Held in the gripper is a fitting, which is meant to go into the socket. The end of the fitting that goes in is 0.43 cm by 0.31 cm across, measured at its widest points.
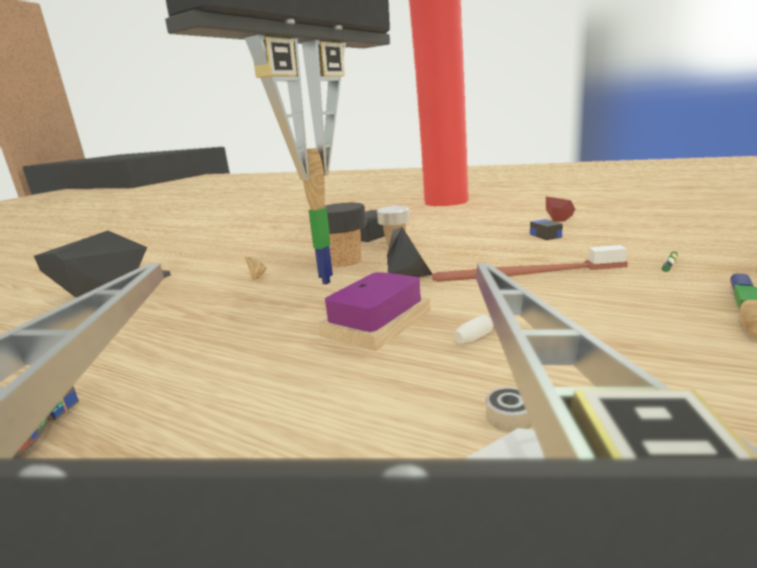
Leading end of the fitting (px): x=326, y=283
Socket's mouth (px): x=362, y=285
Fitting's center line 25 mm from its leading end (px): x=321, y=243
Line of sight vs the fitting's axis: 71°
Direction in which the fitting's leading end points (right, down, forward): [0.08, 0.94, 0.33]

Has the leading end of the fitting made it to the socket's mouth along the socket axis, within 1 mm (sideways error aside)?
Yes
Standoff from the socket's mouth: 0 mm
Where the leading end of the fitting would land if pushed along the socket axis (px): x=326, y=283

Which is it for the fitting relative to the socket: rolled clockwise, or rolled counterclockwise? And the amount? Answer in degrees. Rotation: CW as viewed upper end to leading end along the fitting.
Can't tell exactly from this view: probably between 9° clockwise and 56° counterclockwise. I'd look again from closer, or from another side.

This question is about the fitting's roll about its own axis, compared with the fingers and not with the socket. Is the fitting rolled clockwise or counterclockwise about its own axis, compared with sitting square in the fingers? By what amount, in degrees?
Can't tell exactly from this view: probably between 7° clockwise and 57° counterclockwise. I'd look again from closer, or from another side.

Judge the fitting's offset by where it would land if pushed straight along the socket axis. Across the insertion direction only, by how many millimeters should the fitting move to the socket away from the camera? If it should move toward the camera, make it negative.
-11 mm

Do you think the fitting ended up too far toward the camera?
No
